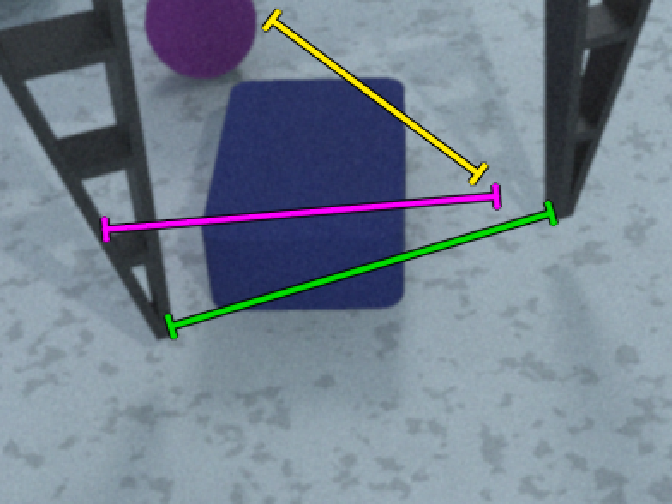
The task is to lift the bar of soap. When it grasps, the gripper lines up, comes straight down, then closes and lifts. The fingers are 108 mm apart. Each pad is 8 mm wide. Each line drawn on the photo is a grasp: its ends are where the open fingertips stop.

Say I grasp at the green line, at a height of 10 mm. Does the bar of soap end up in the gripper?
No.
